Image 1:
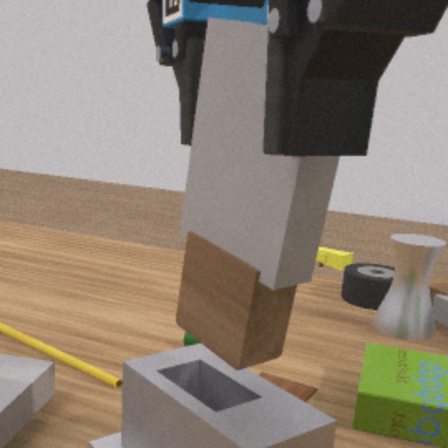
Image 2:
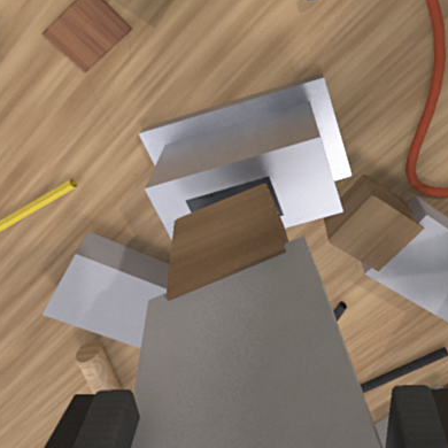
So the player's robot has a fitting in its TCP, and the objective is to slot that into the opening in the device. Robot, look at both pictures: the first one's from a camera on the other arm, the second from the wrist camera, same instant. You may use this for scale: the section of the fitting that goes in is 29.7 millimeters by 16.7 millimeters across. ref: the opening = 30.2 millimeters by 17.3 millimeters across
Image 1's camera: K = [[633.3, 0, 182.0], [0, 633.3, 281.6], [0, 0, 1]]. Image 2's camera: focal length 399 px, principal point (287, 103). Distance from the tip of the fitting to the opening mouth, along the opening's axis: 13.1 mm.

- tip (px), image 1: (226, 341)
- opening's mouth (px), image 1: (207, 383)
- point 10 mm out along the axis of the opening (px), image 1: (209, 352)
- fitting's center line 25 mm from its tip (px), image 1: (240, 264)
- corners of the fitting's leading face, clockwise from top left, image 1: (177, 324), (217, 315), (278, 358), (236, 370)
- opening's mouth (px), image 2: (235, 208)
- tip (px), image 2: (230, 220)
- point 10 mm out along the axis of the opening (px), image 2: (233, 227)
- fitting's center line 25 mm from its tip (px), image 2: (236, 280)
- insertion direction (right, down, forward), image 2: [-0.06, -0.38, 0.92]
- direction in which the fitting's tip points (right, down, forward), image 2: [-0.19, -0.34, 0.92]
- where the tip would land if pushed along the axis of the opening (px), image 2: (233, 195)
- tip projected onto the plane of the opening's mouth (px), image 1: (223, 381)

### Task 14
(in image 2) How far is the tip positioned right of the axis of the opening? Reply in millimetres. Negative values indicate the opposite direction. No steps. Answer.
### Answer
-1.2

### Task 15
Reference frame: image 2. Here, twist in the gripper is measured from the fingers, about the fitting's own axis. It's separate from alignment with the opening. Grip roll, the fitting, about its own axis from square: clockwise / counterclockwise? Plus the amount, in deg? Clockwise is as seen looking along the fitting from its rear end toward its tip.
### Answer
17° counterclockwise

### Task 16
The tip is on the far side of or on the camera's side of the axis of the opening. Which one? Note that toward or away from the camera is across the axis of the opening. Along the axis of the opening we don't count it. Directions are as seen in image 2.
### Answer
camera's side

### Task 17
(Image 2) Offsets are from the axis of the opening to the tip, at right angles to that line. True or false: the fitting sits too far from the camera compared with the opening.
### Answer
False

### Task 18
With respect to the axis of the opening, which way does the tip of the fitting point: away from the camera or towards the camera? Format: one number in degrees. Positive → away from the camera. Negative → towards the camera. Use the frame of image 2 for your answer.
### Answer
3

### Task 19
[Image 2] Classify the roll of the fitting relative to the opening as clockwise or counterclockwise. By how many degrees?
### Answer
2° counterclockwise

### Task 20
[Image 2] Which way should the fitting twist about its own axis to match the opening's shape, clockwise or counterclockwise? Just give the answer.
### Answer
clockwise

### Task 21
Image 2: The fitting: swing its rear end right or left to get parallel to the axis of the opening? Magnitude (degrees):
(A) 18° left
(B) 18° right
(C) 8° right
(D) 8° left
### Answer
D

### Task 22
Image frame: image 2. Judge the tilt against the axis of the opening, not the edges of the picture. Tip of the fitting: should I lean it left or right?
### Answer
Right.
